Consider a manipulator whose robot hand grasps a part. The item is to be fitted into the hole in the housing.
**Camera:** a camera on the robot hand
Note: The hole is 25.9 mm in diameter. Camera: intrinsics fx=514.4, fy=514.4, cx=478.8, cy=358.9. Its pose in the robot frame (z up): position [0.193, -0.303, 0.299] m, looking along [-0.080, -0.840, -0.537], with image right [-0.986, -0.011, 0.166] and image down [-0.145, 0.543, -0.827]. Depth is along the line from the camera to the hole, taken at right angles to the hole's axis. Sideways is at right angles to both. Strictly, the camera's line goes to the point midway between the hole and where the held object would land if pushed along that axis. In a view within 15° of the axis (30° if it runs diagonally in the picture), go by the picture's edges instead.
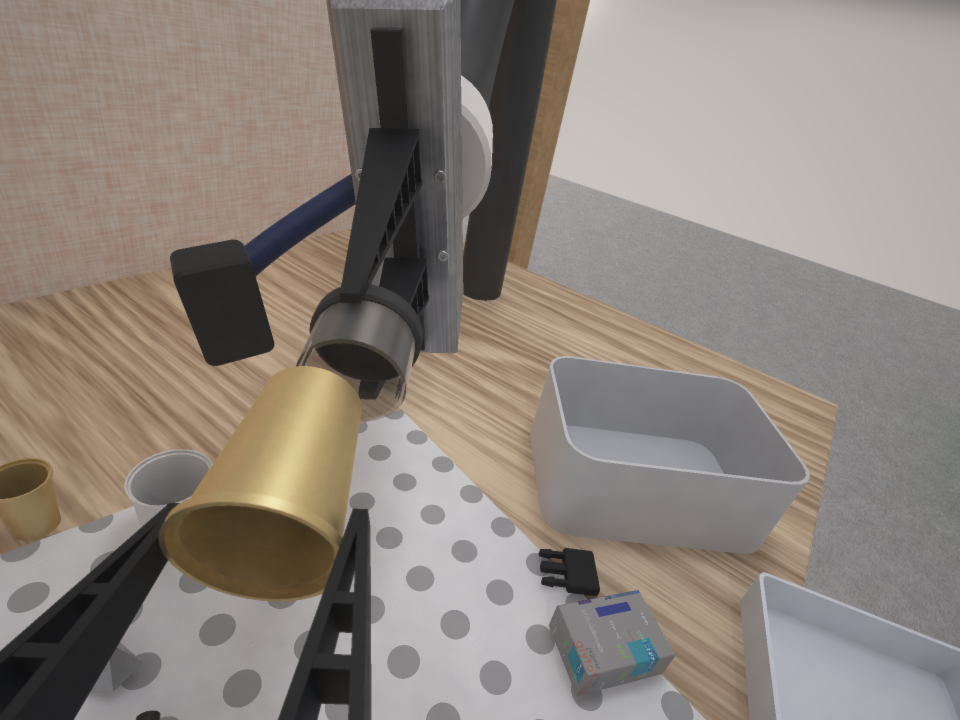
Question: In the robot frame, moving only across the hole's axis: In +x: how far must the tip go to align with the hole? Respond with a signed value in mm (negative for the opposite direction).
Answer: -7.1

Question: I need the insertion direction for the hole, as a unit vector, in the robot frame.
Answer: [0.00, -0.99, 0.12]

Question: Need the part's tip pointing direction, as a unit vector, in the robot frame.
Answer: [0.02, -1.00, 0.09]
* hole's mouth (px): (351, 383)
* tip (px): (313, 403)
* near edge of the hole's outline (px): (365, 347)
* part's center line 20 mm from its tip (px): (288, 467)
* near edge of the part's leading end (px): (325, 369)
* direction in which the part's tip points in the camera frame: [0.01, -0.62, 0.78]
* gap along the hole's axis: 8.6 mm
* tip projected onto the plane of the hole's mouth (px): (323, 379)
